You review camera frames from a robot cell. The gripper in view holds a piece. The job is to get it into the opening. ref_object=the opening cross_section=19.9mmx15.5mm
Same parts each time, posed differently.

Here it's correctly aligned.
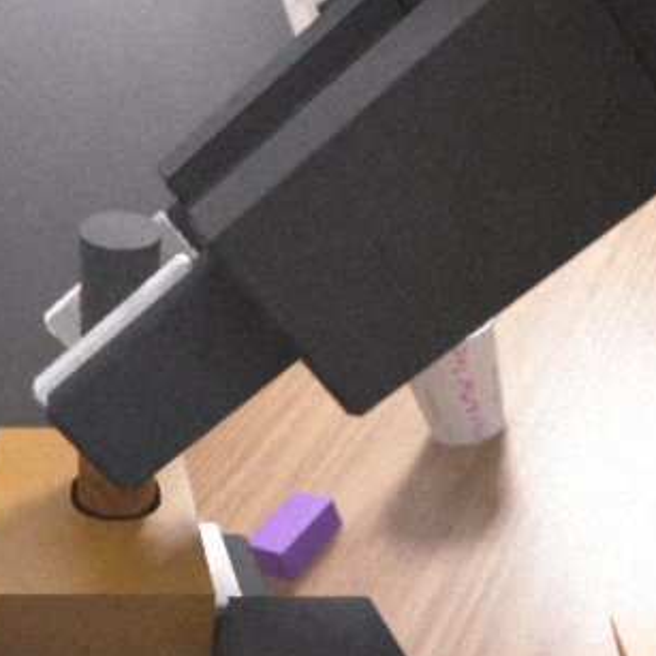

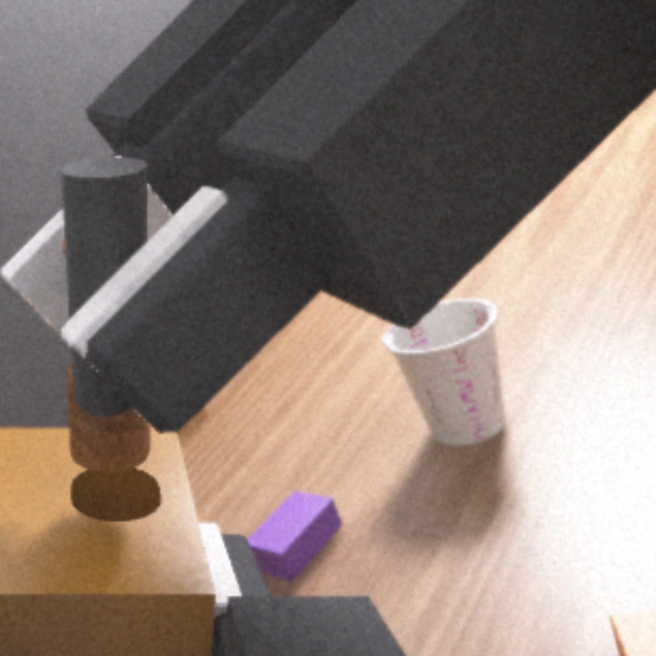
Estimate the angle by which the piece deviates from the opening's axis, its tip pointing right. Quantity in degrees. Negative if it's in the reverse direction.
2
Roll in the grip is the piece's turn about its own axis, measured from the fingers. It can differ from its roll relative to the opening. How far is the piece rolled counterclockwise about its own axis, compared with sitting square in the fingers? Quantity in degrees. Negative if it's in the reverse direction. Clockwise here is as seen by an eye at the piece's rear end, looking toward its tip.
-25
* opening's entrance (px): [115, 491]

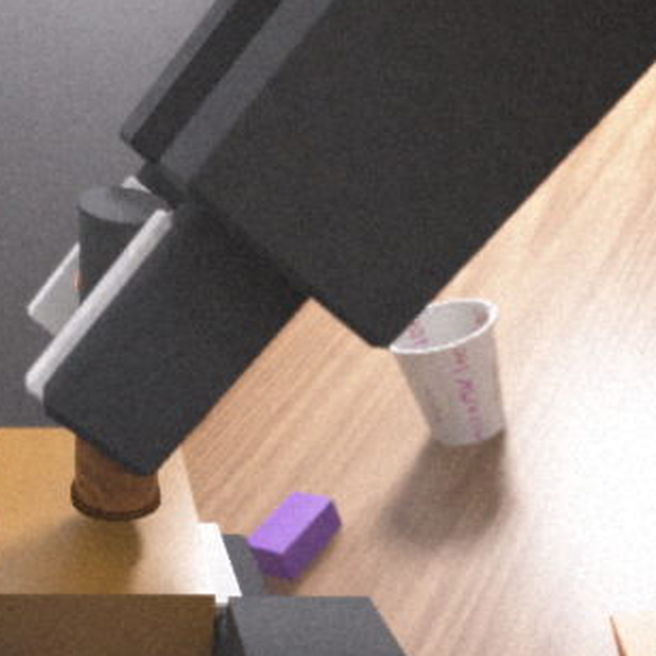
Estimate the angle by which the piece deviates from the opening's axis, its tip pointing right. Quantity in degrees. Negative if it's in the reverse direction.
-1
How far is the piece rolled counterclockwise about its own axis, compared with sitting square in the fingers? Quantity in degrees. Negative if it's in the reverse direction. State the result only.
0
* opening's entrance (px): [115, 491]

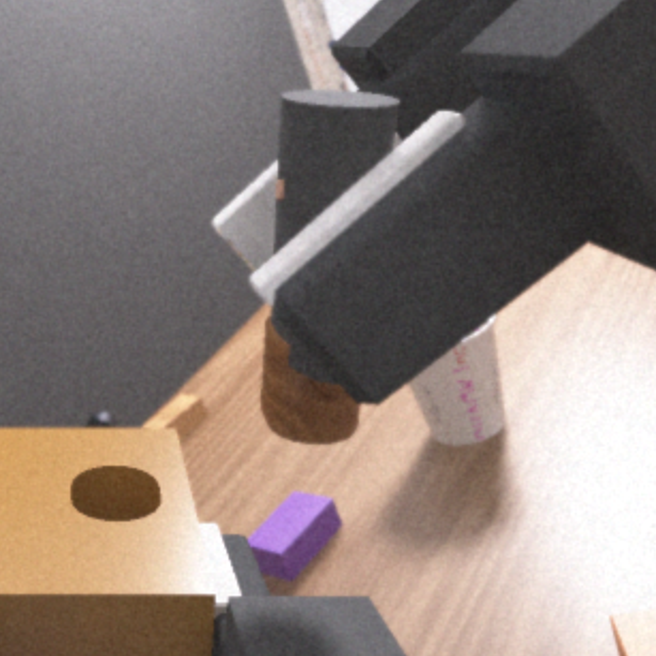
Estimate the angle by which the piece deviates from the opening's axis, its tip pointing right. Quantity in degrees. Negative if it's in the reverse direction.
1
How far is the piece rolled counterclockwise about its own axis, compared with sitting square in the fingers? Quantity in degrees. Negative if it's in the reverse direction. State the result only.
0
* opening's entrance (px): [115, 491]
